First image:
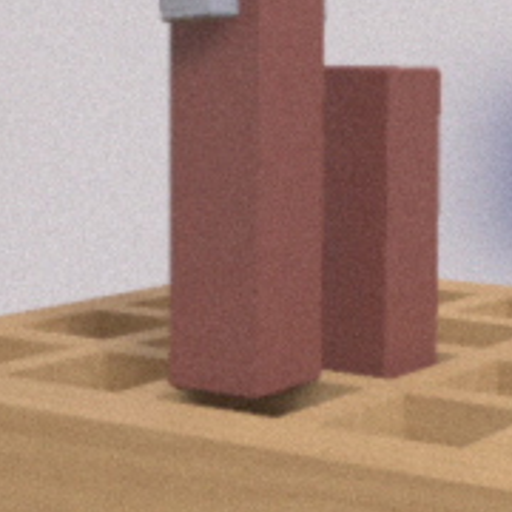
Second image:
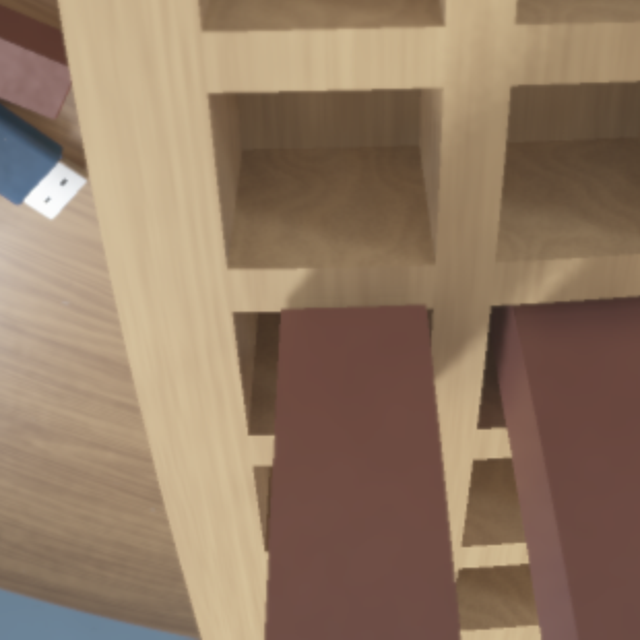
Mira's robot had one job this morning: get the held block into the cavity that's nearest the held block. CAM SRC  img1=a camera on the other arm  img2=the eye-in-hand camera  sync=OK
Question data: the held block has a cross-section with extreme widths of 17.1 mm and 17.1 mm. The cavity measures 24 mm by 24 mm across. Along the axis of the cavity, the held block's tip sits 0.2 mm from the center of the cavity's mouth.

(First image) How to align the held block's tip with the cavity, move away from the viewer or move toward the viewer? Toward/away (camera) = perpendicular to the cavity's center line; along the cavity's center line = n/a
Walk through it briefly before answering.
The first image: tip at [245, 385], cavity at [260, 393]
The second image: tip at [354, 351], cavity at [334, 377]
Let g be the gap along the axis, d the offset away from the first image's camera, and s the offset to the right in the first image
s ≈ -2.3 mm
In the first image it looks 1.3 mm out along the axis: 0.98 g + 0.22 d = 1.3
In the second image it looks 2.5 mm across the axis (right is positive): 0.78 d + 0.62 s = 2.5
Solving: g = 0.2 mm, d = 5.0 mm
=> toward
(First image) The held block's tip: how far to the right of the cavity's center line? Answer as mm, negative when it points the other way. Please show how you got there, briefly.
Tip at [245, 385], cavity at [260, 393]
Gap along the axis ≈ 0.2 mm
Pushed straight in, it lands at [245, 386]
Its miss has a component of 15.1 px to the left
Scale that way ≈ 6.42 px/mm
Offset = 15.1 / 6.42 = 2.4 mm
=> -2.4
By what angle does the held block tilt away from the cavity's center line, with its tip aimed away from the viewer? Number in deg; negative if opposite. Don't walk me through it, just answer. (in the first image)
0
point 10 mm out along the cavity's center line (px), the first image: [261, 329]
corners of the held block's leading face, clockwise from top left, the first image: [174, 388], [236, 370], [314, 381], [255, 400]
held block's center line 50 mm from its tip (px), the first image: [247, 70]
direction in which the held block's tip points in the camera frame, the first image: [-0.02, 1.00, 0.06]
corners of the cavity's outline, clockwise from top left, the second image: [232, 312], [433, 308], [425, 432], [248, 435]
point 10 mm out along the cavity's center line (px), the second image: [335, 437]
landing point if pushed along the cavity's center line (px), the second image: [354, 350]
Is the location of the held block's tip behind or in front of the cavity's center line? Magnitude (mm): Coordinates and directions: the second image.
in front, 4.9 mm
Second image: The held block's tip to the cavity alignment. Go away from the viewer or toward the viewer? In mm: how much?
away, 4.9 mm
